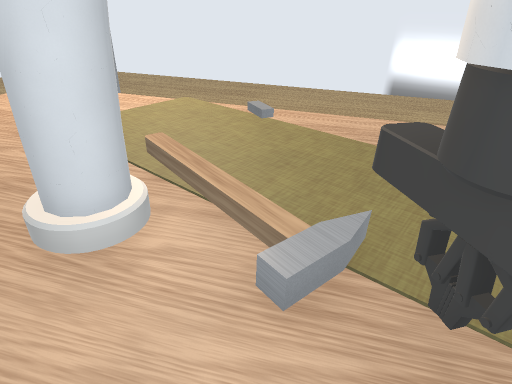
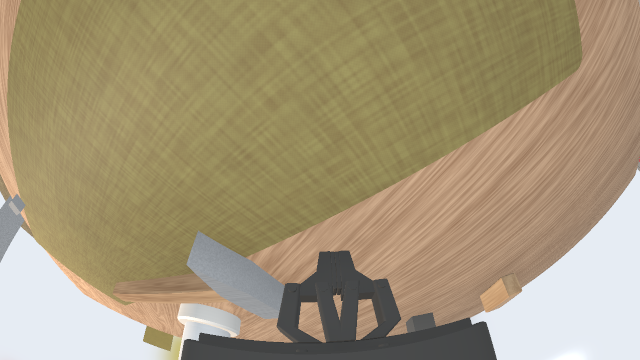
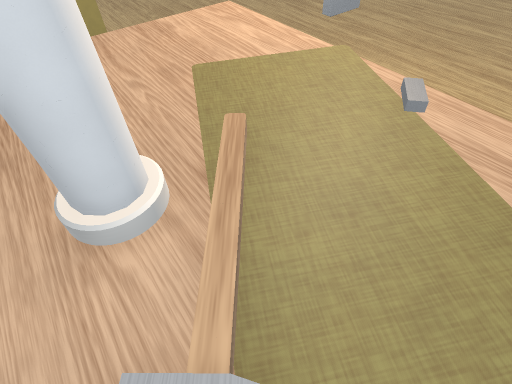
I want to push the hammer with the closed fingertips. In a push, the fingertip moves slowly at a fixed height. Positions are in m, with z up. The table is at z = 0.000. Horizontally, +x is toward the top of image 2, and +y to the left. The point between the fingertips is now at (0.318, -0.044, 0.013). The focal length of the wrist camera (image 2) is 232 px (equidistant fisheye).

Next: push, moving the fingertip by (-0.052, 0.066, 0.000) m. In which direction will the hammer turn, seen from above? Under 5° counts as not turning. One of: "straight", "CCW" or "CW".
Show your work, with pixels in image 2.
The push goes from (334, 255) to (244, 289).
In image 2, it goes mostly left.
The center of mass is at (231, 289).
The push's line passes through the center of mass.
Pushing left, through the center of mass, slides it with almost no turn.
Answer: straight

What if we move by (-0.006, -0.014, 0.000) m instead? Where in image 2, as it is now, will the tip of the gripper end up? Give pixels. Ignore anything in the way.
(356, 259)

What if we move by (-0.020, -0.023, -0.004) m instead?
(367, 264)

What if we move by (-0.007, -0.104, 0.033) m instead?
(494, 285)
